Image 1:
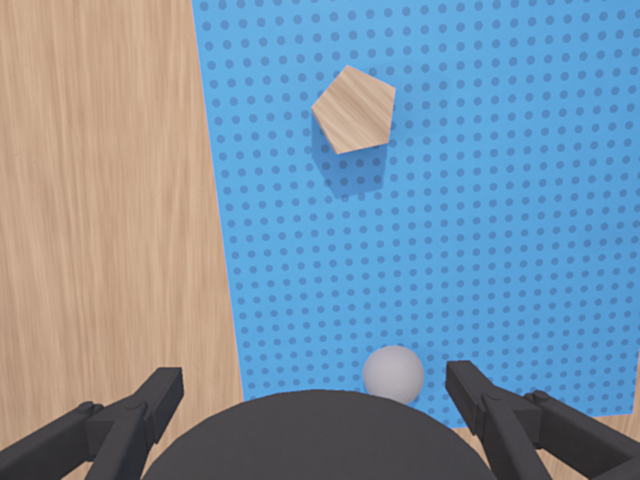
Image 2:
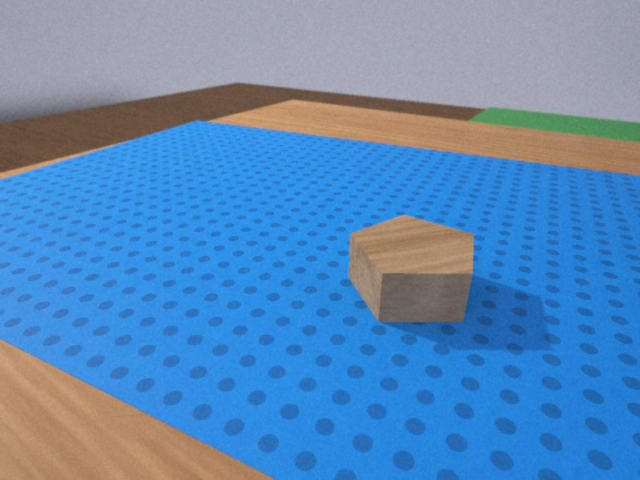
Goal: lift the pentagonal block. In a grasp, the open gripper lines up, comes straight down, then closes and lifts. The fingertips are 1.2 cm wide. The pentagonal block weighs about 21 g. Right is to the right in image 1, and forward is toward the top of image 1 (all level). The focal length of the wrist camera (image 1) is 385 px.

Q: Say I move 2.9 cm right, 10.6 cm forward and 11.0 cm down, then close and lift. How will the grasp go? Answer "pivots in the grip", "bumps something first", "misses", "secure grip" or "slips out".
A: secure grip

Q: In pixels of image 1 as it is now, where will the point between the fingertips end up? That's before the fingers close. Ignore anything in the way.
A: (360, 125)

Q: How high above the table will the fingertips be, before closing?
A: 0.8 cm

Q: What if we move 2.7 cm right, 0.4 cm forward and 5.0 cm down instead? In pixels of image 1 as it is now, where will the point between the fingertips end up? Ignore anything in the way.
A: (365, 316)

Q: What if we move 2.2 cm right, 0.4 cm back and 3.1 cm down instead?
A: (361, 348)
